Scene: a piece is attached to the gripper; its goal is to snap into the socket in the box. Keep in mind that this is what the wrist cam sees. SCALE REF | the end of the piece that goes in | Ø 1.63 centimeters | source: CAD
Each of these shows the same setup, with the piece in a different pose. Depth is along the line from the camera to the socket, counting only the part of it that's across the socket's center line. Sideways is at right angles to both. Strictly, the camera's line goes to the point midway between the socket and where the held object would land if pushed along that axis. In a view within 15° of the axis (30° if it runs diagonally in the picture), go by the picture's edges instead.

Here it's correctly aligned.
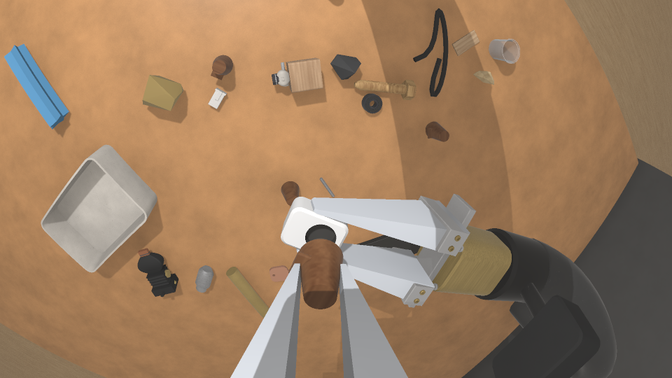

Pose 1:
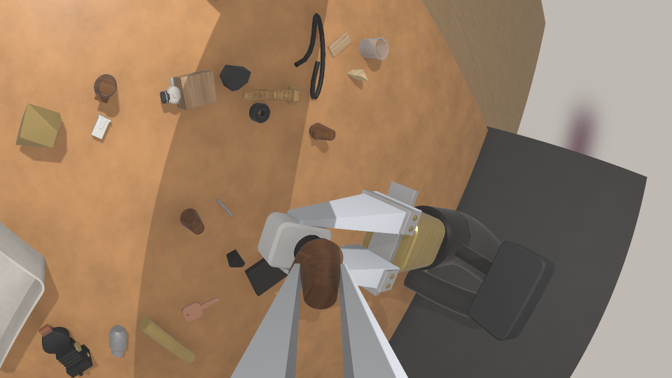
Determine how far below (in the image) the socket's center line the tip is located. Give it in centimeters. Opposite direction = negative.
-0.4

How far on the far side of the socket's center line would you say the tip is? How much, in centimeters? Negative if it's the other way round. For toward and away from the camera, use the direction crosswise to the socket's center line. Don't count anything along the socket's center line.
0.3

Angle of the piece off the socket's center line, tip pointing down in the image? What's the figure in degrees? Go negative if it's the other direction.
-25

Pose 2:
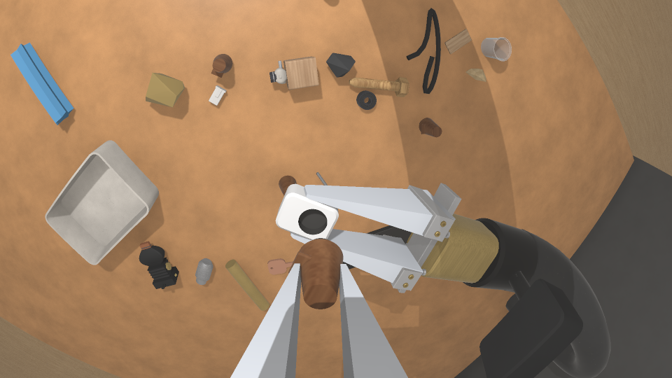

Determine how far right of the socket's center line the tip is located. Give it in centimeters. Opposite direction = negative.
0.5

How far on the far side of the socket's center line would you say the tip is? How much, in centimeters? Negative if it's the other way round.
0.2

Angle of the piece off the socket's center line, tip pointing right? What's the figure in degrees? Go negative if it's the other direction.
0

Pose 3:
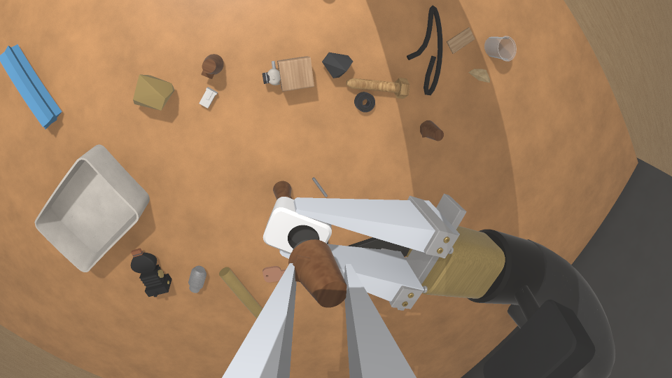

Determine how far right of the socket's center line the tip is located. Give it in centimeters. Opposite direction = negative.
0.2

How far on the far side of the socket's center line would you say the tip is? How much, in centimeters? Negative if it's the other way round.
0.2

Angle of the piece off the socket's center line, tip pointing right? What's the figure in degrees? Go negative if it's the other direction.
-20

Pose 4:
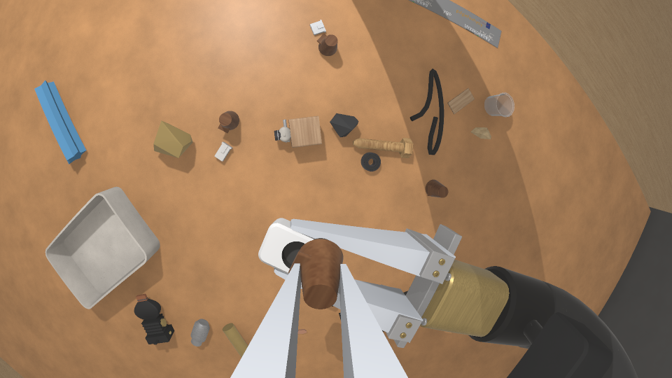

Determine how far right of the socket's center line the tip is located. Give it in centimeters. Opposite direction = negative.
1.1

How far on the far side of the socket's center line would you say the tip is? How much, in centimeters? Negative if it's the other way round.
-1.0

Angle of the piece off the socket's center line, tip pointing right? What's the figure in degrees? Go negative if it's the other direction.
-8

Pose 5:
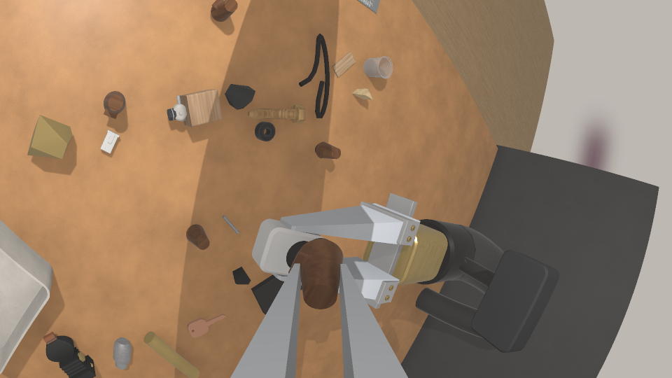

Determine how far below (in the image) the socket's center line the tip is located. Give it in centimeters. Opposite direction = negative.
-0.9

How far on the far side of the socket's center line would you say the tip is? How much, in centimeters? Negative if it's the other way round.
0.3

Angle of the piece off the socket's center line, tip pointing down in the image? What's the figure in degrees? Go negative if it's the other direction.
-26

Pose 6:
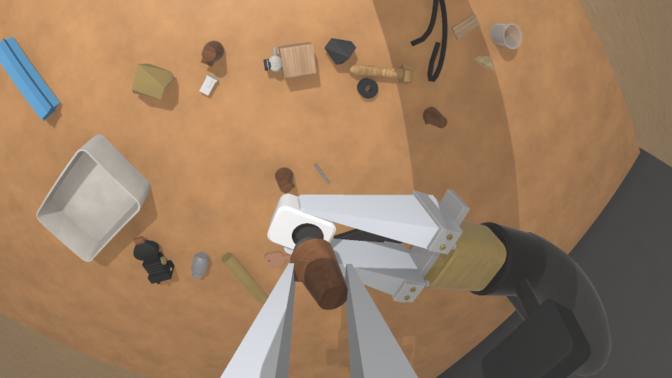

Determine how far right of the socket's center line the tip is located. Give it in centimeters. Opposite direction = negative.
0.0

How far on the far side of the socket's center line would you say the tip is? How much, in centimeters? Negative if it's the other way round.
0.0

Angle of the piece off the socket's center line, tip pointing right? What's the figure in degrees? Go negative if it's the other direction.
-20

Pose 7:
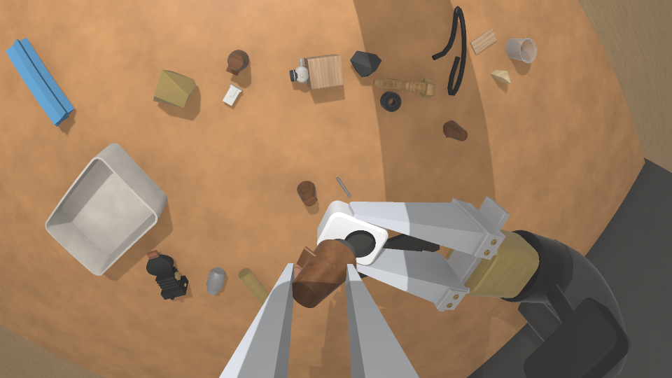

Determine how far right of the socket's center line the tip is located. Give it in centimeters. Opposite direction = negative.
-0.9

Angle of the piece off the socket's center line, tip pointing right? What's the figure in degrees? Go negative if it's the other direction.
30
